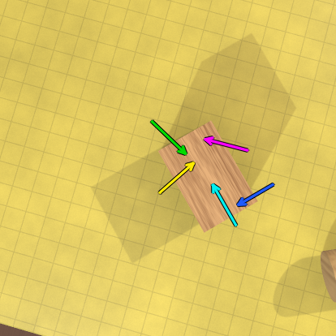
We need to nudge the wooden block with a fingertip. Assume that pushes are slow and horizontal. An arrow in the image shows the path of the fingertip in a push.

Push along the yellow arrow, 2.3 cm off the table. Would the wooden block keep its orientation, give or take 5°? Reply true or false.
false
